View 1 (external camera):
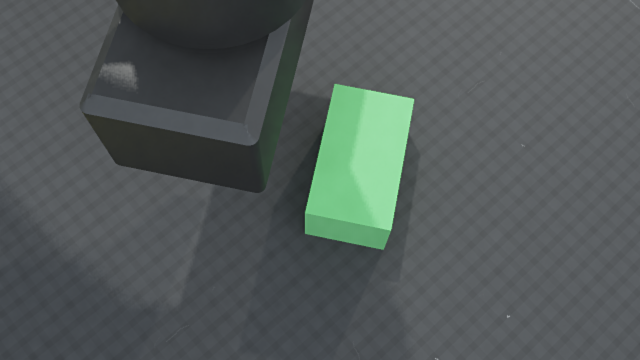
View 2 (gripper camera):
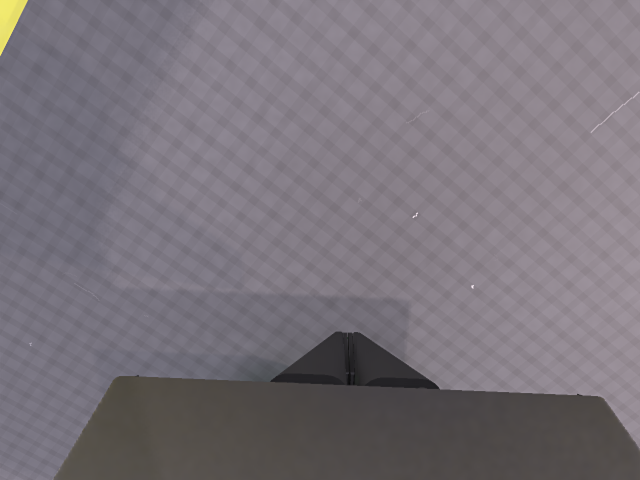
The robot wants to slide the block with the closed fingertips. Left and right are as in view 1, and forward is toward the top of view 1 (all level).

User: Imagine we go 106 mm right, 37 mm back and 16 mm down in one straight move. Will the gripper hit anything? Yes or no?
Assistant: Yes
